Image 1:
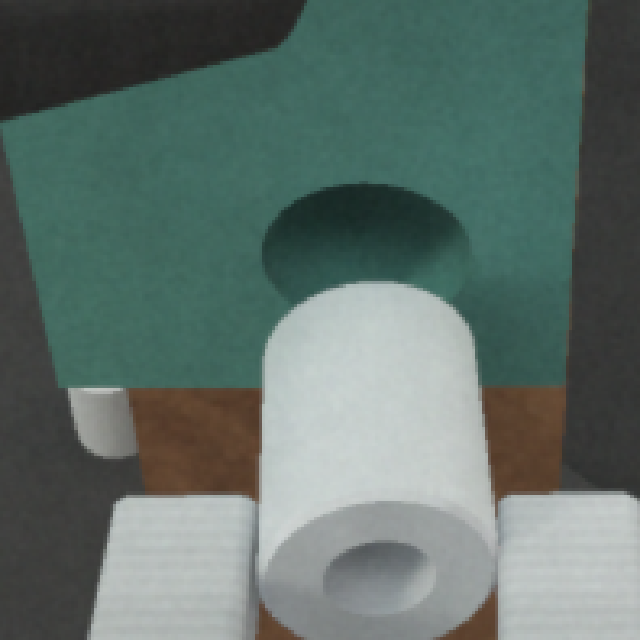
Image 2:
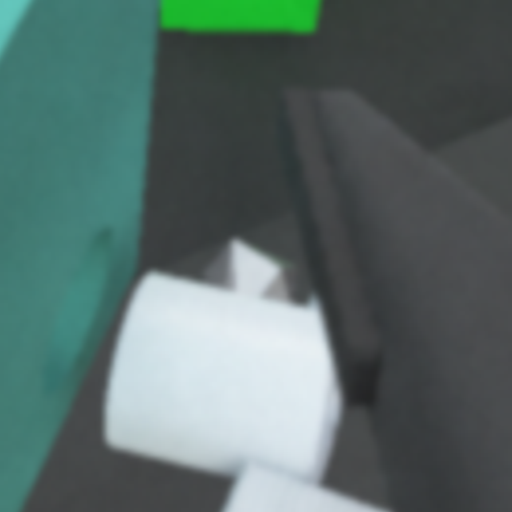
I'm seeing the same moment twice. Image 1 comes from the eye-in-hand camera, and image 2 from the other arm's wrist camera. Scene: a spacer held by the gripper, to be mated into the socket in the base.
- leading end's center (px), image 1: (370, 360)
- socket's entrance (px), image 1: (367, 257)
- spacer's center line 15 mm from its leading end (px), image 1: (377, 537)
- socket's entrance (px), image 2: (78, 311)
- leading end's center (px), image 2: (132, 359)
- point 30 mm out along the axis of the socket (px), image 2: (409, 434)
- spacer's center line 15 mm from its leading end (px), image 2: (298, 399)
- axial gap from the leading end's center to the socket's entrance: 5 mm
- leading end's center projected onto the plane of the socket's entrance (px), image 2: (78, 339)
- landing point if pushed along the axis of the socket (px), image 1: (373, 303)
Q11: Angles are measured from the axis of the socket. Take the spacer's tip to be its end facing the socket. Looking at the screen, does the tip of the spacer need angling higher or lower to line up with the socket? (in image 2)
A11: Higher
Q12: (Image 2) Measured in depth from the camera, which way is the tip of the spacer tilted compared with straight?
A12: Away from the camera
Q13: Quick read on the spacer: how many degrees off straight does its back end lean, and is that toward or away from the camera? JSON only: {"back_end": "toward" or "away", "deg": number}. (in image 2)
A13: {"back_end": "toward", "deg": 2}
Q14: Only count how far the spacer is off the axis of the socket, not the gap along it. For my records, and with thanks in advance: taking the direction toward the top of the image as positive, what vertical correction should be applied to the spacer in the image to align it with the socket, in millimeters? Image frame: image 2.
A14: +2 mm
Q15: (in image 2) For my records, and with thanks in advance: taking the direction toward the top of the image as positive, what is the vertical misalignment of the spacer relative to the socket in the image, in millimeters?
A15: -2 mm
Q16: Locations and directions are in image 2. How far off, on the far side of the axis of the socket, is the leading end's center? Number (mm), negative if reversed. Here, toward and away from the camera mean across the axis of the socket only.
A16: 5
